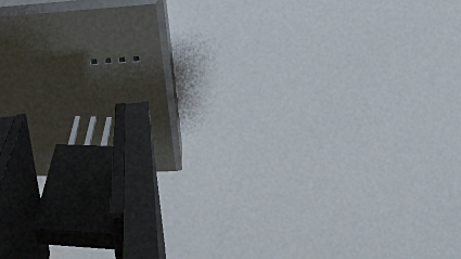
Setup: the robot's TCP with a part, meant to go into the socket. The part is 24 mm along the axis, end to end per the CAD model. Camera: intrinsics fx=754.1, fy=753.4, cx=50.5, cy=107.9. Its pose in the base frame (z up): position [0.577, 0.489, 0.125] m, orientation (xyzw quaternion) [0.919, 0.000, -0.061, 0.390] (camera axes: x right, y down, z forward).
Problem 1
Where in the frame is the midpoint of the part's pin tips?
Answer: (101,118)
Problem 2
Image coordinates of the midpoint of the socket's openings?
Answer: (114,60)
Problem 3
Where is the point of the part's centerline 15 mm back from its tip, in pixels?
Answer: (84,191)
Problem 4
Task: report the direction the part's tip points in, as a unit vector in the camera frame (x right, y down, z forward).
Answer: [0.21, -0.70, 0.69]
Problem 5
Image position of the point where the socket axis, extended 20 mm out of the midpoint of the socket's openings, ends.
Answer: (108,144)
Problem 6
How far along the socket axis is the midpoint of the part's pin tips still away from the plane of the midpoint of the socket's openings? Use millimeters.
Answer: 18.7 mm
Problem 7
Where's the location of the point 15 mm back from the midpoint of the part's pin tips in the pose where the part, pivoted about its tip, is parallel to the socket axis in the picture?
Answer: (94,193)
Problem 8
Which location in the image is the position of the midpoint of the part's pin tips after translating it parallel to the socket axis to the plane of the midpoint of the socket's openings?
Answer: (108,40)
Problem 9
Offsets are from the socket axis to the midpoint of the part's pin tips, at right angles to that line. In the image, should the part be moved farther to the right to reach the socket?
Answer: Yes
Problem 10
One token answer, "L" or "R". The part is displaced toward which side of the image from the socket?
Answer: L
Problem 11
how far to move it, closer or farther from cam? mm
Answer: farther, 4.6 mm
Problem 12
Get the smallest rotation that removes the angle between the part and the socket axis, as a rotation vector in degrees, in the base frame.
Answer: [1, 5, 0]
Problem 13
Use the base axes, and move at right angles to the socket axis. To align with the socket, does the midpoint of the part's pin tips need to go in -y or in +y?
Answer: -y
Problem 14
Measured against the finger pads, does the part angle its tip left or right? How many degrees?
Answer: 10° right
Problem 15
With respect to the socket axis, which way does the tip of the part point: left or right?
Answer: Right
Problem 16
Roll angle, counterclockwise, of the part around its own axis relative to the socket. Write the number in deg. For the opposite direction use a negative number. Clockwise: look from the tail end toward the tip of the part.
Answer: -1
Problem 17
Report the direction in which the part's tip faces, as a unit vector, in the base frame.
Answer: [0.09, -0.02, -1.00]
